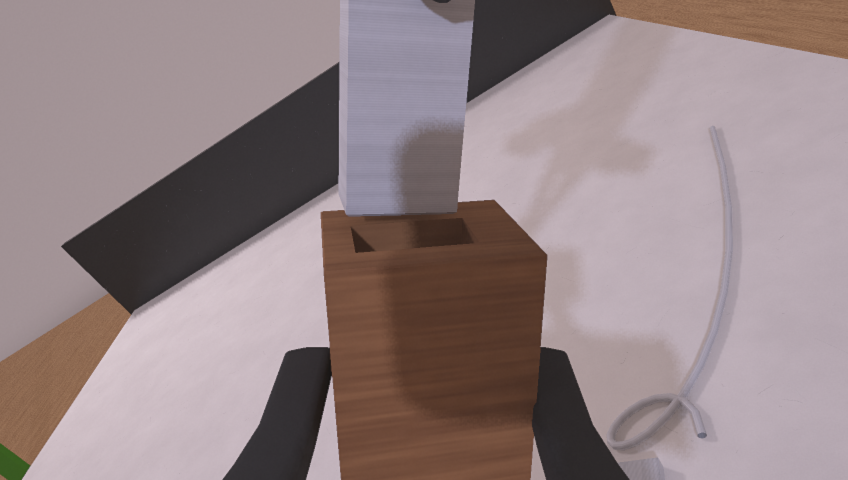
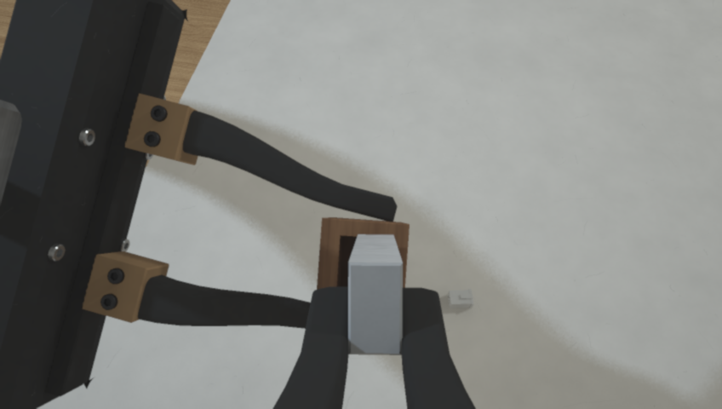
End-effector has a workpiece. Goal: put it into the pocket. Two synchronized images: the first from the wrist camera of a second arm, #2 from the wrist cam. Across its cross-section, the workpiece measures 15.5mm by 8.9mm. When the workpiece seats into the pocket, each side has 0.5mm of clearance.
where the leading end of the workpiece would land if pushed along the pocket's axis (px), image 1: (396, 223)
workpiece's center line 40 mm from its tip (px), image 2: (375, 305)
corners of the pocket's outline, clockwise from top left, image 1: (350, 225), (462, 217), (480, 242), (355, 252)
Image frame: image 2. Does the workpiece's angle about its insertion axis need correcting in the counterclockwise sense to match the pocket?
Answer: No.
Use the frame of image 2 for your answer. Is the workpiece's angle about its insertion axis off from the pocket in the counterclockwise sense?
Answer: Yes.
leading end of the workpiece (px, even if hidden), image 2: (375, 265)
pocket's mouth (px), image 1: (412, 234)
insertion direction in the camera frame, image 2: [0.02, 0.02, 1.00]
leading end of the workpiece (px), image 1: (396, 205)
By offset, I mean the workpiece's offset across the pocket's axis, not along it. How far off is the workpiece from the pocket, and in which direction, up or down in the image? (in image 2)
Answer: 1.3 mm up
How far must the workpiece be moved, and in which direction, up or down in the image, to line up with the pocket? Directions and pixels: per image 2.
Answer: 1.3 mm down
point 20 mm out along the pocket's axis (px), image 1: (409, 85)
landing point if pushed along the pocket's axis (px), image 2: (375, 263)
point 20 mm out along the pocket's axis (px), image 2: (354, 278)
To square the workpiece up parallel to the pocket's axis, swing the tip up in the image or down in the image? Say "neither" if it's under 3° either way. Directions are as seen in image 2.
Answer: down
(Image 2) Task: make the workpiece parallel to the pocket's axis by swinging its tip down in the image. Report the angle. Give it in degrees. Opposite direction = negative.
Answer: 4
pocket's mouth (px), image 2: (357, 268)
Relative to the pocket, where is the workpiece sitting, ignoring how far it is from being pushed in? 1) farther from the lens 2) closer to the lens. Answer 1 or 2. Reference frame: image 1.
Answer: 1
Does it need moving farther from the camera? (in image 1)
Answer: No.
